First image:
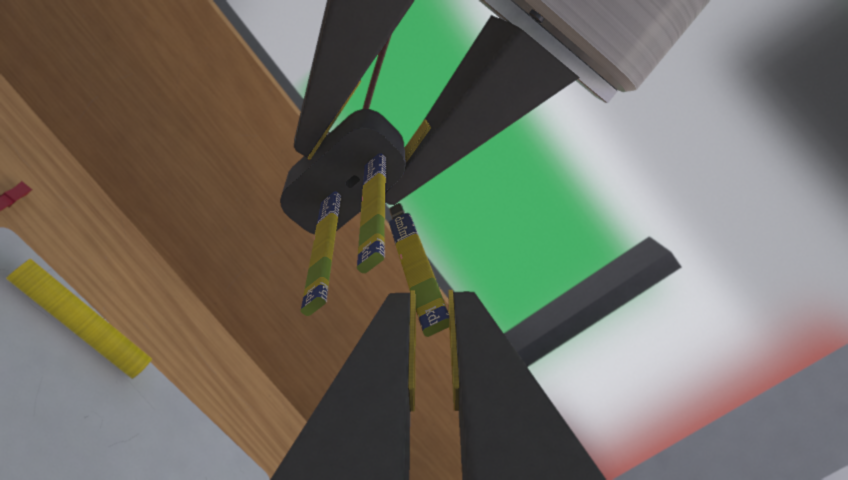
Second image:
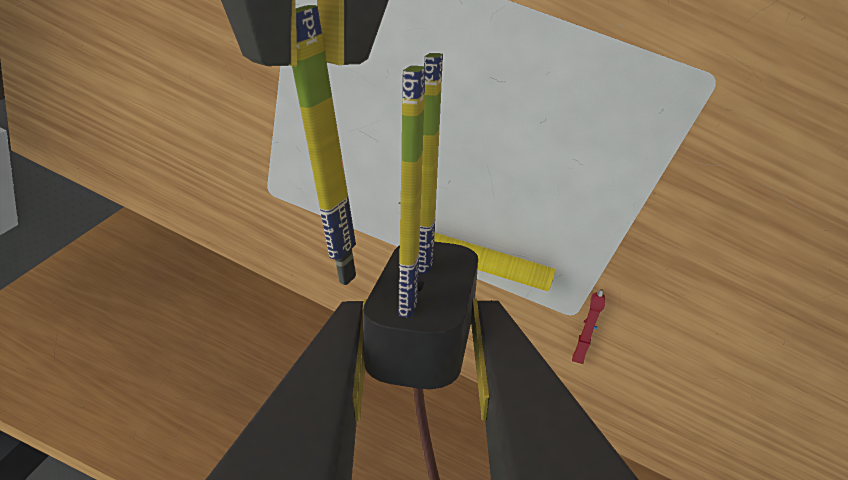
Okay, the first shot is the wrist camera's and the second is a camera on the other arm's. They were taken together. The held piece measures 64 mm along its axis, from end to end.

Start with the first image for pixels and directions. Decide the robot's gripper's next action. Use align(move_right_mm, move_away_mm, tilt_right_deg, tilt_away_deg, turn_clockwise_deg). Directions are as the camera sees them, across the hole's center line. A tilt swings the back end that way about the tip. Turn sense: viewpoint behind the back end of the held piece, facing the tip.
align(-15.4, -8.4, -9, 3, -19)
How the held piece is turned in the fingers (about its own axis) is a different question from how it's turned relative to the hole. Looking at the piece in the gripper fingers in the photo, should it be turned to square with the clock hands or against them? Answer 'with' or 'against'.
with
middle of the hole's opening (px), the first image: (352,181)
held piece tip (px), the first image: (395,207)
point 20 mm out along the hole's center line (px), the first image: (349,213)
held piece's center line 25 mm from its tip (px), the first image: (409,245)
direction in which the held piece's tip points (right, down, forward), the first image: [-0.21, -0.53, 0.82]
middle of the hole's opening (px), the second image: (417,285)
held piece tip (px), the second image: (348,279)
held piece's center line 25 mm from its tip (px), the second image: (332,191)
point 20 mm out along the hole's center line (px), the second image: (419,213)
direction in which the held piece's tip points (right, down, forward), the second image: [0.07, 0.83, 0.55]
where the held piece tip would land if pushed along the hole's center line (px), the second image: (348,286)
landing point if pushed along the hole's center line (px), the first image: (395,204)
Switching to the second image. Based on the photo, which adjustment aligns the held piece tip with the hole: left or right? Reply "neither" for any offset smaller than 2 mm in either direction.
right
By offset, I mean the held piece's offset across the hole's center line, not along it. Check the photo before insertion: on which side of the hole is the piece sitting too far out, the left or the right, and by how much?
The left, 18 mm
